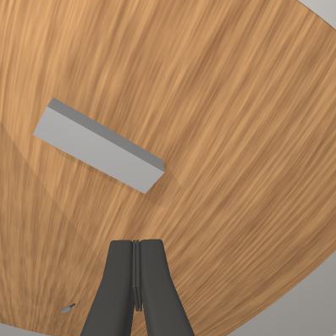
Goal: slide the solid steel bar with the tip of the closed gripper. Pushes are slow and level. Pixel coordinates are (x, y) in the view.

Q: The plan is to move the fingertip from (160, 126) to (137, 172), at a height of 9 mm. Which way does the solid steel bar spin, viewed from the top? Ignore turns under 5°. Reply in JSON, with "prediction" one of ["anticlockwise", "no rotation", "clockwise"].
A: {"prediction": "clockwise"}
